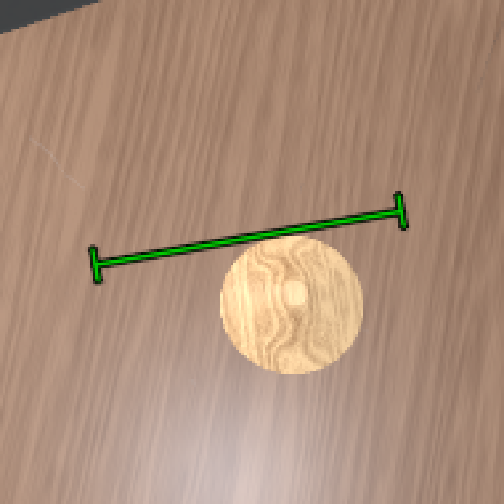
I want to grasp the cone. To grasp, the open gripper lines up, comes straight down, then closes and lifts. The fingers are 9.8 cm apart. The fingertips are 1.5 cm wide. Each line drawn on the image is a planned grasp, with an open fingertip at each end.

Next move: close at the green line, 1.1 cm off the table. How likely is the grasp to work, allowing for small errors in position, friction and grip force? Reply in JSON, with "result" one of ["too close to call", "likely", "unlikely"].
{"result": "unlikely"}
